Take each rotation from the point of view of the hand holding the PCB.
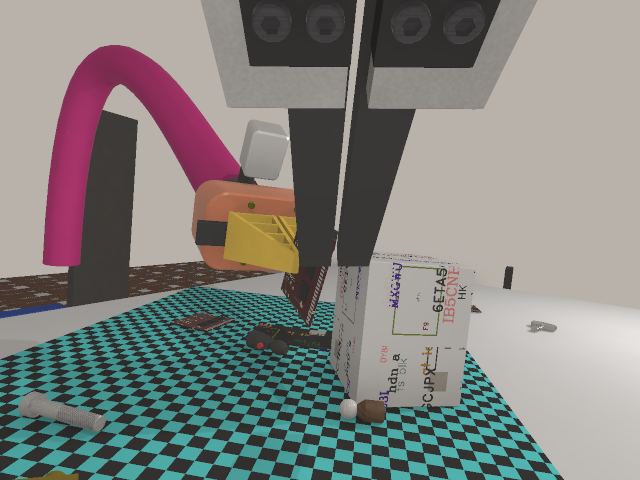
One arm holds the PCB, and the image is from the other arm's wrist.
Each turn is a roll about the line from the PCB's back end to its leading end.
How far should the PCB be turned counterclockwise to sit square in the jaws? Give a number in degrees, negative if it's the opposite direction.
-4
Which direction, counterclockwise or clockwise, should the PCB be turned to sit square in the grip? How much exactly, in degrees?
Clockwise, 4°
